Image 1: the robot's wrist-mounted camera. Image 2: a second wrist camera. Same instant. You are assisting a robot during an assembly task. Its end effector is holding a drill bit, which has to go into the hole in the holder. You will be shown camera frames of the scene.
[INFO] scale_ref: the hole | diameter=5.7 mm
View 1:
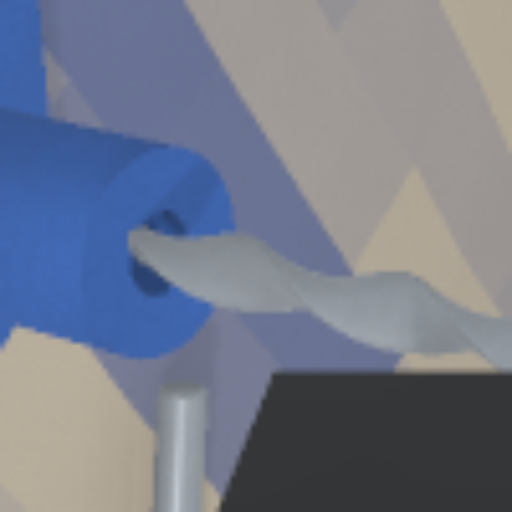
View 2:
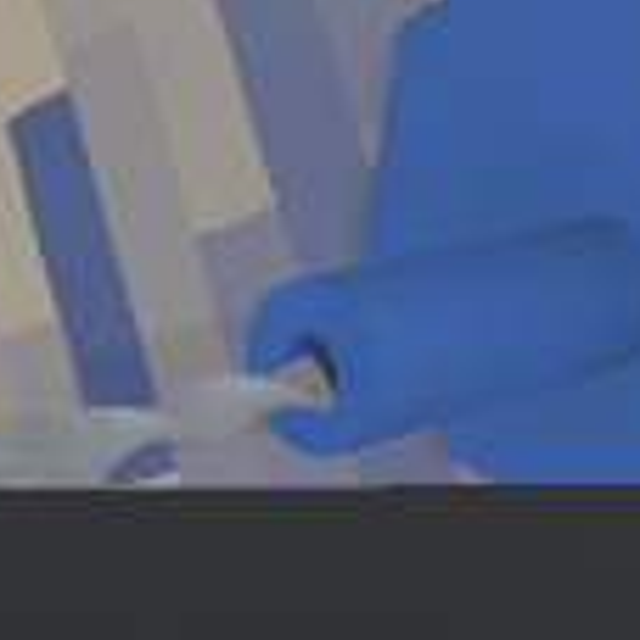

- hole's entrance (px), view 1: (161, 254)
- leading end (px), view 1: (150, 249)
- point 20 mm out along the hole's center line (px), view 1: (395, 313)
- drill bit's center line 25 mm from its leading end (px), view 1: (450, 324)
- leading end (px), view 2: (316, 383)
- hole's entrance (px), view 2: (309, 369)
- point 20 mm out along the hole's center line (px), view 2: (127, 416)
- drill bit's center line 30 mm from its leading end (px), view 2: (29, 459)
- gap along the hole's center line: 0.2 mm
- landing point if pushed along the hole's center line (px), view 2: (317, 382)
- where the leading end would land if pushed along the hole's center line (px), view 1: (149, 248)

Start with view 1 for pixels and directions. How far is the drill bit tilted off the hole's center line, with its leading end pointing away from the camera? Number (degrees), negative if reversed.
0
